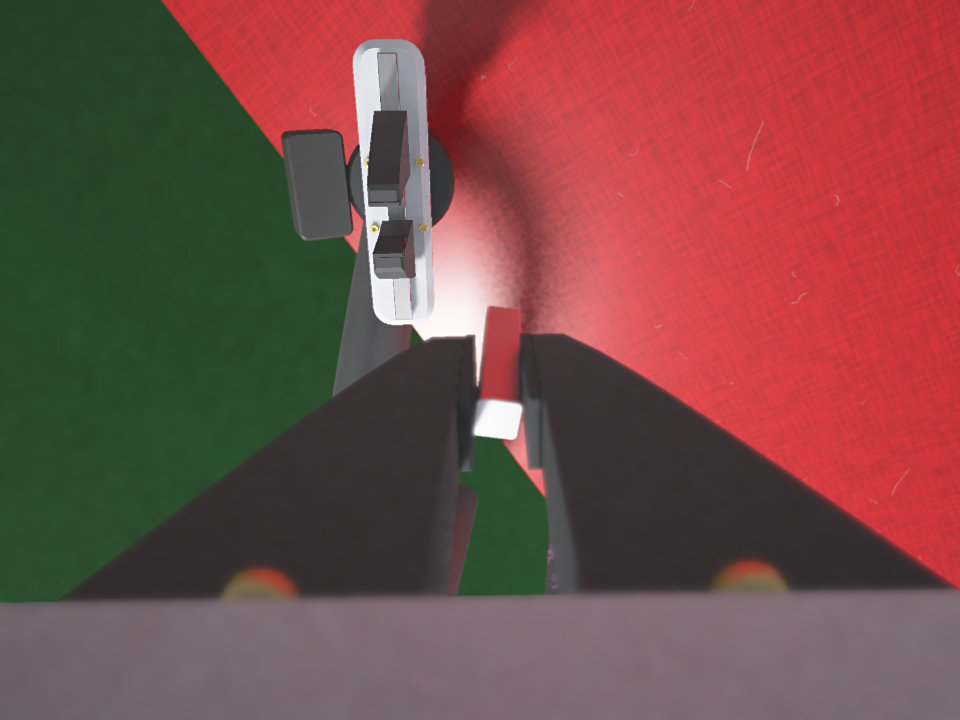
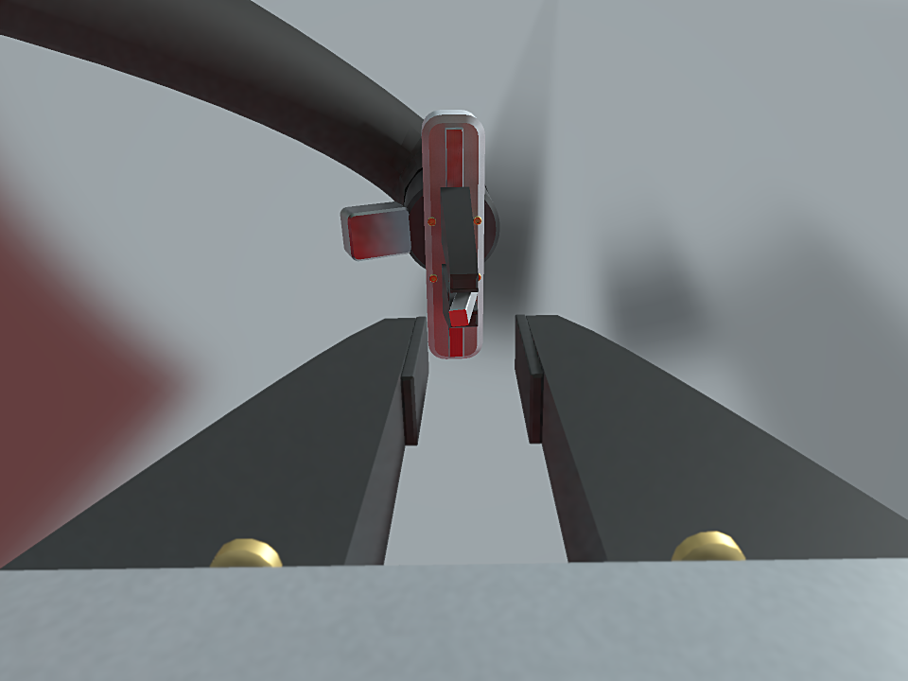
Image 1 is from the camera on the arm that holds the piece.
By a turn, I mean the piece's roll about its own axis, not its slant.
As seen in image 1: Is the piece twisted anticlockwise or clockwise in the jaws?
clockwise
